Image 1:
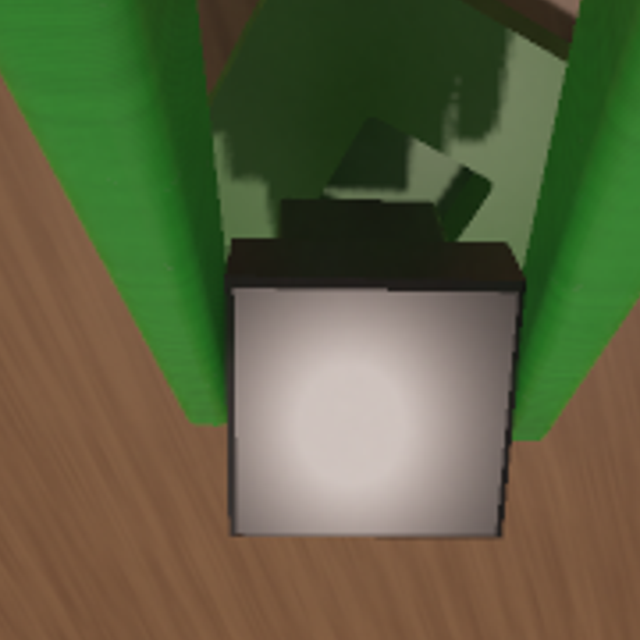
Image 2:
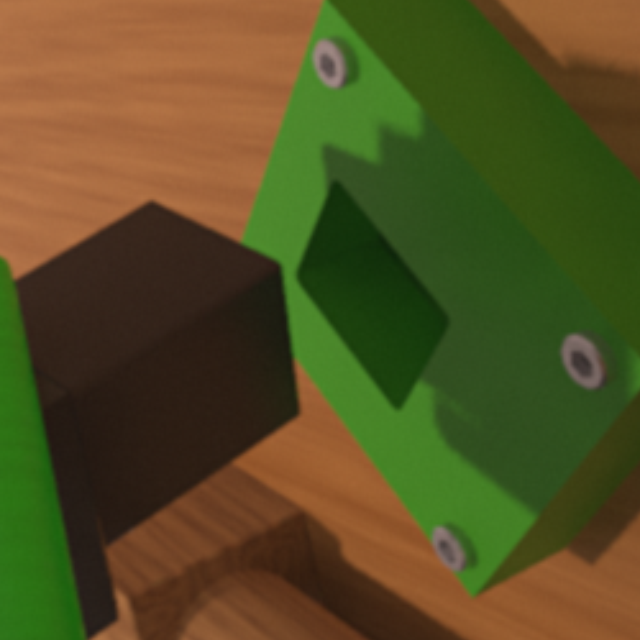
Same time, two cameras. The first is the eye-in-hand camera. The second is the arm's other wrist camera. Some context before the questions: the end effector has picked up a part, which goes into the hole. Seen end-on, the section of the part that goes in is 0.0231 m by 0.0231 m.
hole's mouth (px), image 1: [395, 208]
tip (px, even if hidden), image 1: [355, 273]
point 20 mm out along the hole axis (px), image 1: [399, 266]
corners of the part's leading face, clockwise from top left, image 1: [282, 201], [431, 204], [423, 341], [282, 339]
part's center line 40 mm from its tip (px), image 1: [367, 386]
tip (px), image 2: [227, 303]
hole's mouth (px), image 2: [367, 297]
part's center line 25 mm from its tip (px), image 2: [68, 404]
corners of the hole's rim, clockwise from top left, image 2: [334, 174], [452, 320], [398, 415], [293, 277]
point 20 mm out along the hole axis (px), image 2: [233, 358]
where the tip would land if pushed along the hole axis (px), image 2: [353, 247]
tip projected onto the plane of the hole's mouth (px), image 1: [355, 219]
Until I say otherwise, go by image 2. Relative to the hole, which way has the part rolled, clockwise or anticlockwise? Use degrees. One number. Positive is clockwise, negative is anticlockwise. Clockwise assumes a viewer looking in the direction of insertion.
-27.6
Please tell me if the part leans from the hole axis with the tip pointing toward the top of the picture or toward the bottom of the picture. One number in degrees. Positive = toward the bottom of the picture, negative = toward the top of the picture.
-7.1
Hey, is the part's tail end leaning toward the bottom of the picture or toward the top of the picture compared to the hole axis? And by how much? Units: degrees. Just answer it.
down, 7.1 degrees
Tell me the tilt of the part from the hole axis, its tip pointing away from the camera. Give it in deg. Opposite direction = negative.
+5.2
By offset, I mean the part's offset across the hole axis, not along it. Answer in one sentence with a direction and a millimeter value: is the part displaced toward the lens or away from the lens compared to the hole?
It is displaced 2.5 mm toward the lens.
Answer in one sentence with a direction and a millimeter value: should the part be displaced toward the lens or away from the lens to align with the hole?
It should be displaced 2.5 mm away from the lens.
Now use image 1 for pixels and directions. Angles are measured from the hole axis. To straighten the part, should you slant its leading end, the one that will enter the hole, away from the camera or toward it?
toward
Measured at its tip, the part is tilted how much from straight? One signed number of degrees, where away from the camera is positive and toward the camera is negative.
+8.4°
